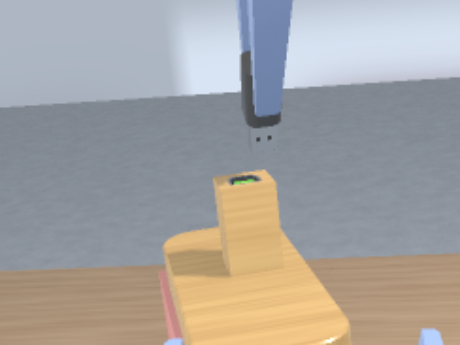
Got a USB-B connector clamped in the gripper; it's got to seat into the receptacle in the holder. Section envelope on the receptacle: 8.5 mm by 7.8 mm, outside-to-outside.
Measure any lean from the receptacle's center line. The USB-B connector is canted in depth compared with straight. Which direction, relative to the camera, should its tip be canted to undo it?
Toward the camera

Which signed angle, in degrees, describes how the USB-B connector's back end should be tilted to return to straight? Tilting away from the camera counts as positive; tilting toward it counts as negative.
+29°

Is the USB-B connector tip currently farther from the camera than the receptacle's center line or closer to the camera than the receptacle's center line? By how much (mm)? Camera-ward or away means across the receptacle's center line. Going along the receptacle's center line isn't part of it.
Hard to tell from this view: probably between 1 mm closer and 9 mm farther. A closer look or another angle would help.

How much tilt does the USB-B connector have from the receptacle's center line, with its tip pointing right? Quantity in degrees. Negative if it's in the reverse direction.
-4

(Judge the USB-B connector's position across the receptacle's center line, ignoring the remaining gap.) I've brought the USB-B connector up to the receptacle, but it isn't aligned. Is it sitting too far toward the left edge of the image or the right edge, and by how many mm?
The right edge, 7 mm

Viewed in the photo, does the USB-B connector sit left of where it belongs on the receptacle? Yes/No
No

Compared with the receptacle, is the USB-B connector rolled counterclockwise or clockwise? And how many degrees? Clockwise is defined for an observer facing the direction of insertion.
Can't tell exactly from this view: somewhere between 16° clockwise and 18° counterclockwise. A closer look or another angle would help.
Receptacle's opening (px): [243, 179]
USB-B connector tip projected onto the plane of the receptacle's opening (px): [264, 176]
